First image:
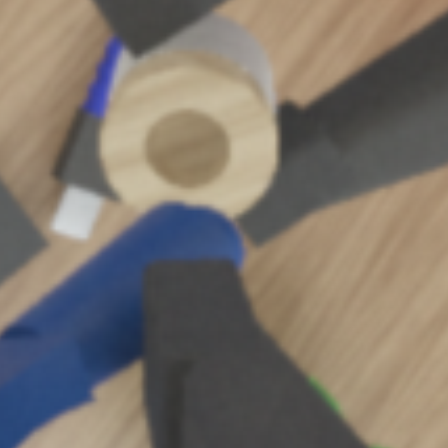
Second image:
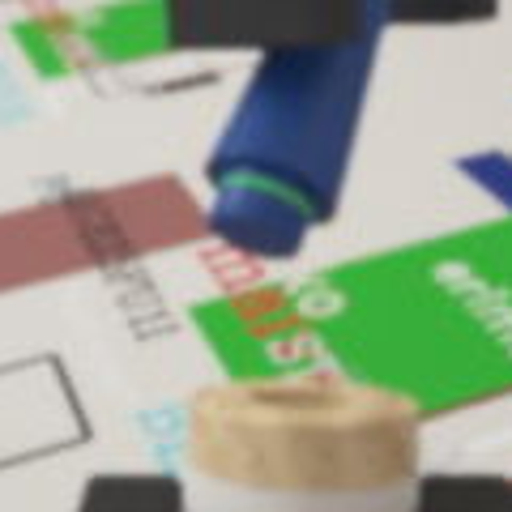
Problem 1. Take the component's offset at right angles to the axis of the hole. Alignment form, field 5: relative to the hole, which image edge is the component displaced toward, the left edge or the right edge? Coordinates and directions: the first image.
Right edge

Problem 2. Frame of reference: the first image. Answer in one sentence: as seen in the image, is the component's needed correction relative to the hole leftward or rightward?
Its needed correction is leftward.

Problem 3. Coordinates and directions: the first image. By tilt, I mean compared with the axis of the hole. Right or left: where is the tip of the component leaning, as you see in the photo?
right

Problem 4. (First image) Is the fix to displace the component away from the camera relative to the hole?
No

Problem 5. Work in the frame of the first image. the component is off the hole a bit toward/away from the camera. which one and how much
away, 5 mm
